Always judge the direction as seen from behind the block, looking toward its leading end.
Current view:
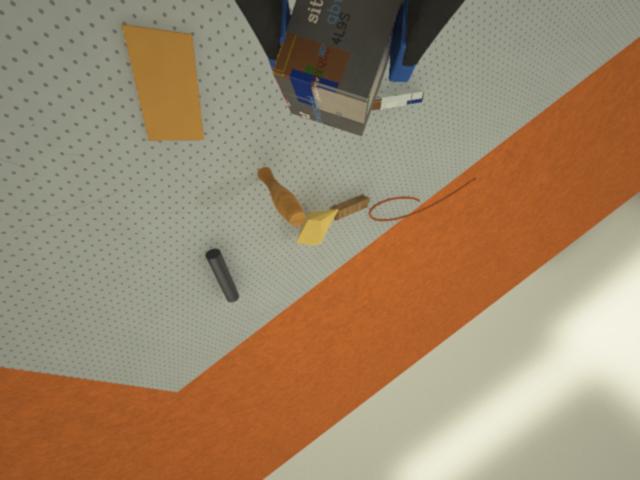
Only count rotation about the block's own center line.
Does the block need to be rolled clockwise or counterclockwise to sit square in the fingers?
counterclockwise
